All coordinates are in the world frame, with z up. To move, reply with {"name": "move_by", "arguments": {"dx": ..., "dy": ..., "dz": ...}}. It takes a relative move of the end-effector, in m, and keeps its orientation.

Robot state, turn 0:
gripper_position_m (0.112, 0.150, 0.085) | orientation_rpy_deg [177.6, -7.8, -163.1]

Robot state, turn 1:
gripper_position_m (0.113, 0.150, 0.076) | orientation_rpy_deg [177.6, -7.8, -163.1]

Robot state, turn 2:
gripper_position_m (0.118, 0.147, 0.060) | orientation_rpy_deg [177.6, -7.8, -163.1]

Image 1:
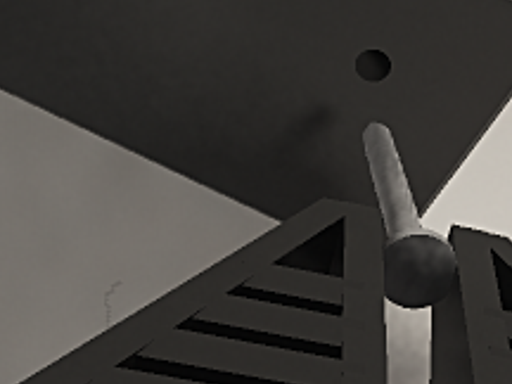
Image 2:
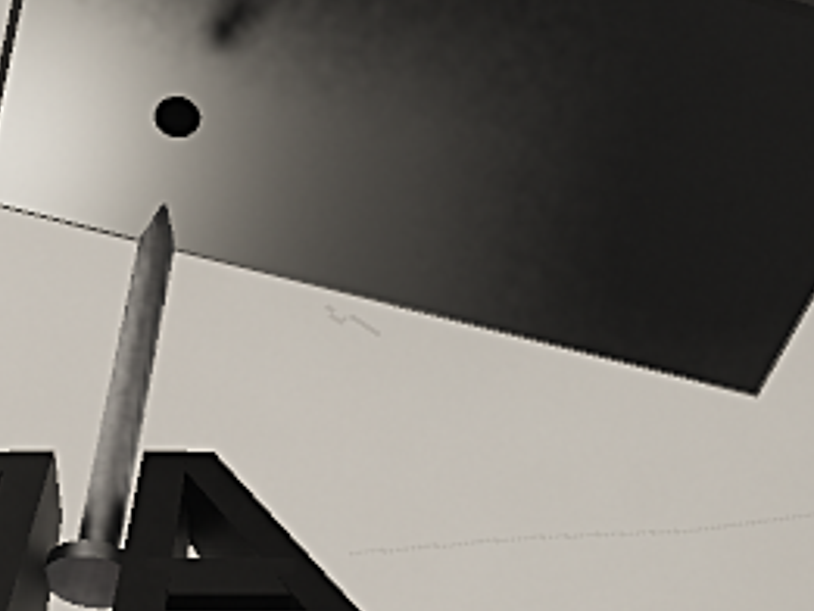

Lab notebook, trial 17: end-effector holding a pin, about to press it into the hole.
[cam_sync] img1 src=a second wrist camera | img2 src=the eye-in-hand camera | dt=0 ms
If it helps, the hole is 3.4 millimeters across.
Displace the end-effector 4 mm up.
{"name": "move_by", "arguments": {"dx": 0.000, "dy": 0.000, "dz": 0.004}}

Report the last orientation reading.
[177.6, -7.8, -163.1]
